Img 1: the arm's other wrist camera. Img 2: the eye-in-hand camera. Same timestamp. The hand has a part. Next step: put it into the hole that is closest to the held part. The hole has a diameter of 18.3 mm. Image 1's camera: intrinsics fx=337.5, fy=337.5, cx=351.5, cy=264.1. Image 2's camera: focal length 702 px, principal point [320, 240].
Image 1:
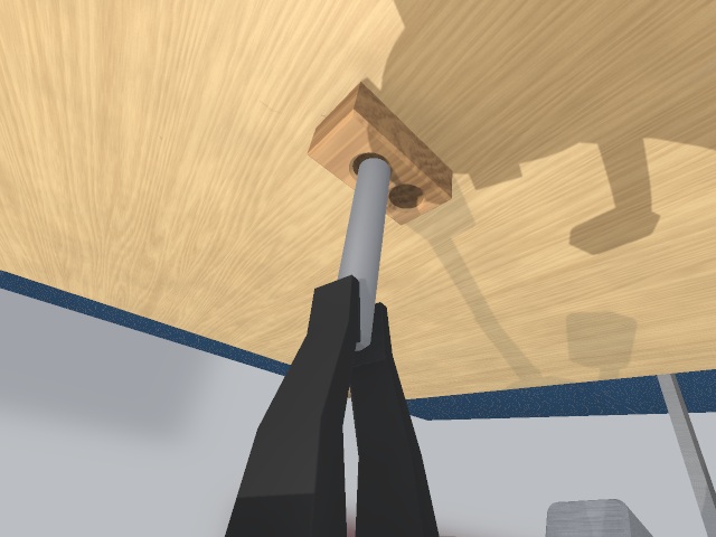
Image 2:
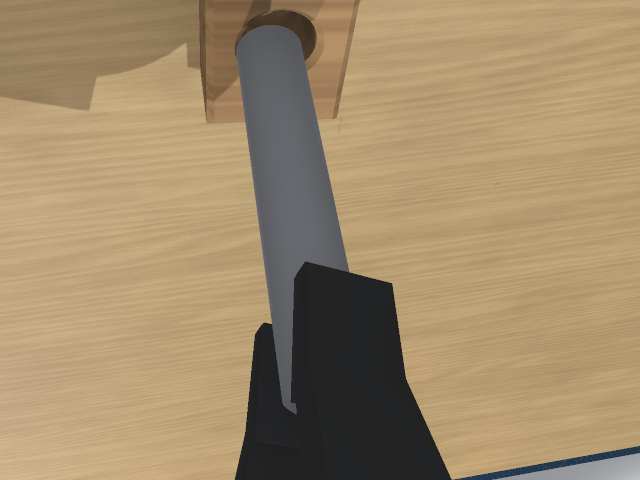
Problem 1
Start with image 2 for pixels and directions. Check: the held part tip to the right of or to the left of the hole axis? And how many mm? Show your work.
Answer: Tip at [268, 46], hole at [280, 46]
Gap along the axis ≈ 0.3 mm
Pushed straight in, it lands at [268, 45]
Its miss has a component of 11.4 px to the left
Scale that way ≈ 4.24 px/mm
Offset = 11.4 / 4.24 = 2.7 mm
Answer: 2.7 mm left
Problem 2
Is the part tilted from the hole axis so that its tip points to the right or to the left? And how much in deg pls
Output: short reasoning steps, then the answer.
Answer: Tip at [268, 46]
50 mm back along its center line: [297, 215]
If it were straight, that would be at [302, 215]
The difference has a component of 4.6 px to the left
At about 5.11 px/mm, that's 4.6 / 5.11 = 0.9 mm
Its rear end leans asin(0.9 / 50) = 1° that way, so its tip points to the right
Answer: 1 deg right
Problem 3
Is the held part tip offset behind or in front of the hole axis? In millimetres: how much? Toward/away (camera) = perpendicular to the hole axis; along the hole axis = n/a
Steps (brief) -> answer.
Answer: Image 2: tip at [268, 46], hole at [280, 46]
Image 1: tip at [375, 168], hole at [370, 170]
Let g be the gap along the axis, d the offset away from image 2's camera, and s the offset to the right in image 2
s ≈ -2.7 mm
In image 2 it looks -0.7 mm out along the axis: 0.65 g + 0.76 d + 0.01 s = -0.7
In image 1 it looks -1.4 mm out along the axis: 0.67 g - 0.28 d + 0.69 s = -1.4
Solving: g = 0.2 mm, d = -1.1 mm
Answer: 1.1 mm in front
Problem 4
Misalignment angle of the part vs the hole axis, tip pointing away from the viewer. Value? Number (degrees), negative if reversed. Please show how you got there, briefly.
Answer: Tip at [268, 46]
50 mm back along its center line: [297, 215]
If it were straight, that would be at [302, 215]
The difference has a component of 1.3 px toward the viewer
At about 2.98 px/mm, that's 1.3 / 2.98 = 0.4 mm
Its rear end leans asin(0.4 / 50) = 0° that way
Answer: 0
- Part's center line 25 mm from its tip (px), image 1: [369, 206]
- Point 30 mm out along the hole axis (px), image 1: [361, 216]
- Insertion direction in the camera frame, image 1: [0.16, -0.83, 0.53]
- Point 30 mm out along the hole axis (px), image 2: [300, 140]
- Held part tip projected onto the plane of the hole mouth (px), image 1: [375, 167]
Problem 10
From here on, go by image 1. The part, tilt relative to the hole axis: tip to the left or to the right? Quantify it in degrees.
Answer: 1 deg left
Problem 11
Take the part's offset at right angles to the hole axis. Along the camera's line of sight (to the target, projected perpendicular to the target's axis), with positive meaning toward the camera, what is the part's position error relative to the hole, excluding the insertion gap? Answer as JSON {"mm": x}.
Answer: {"mm": 2.1}
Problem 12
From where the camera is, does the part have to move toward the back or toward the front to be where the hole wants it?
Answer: back
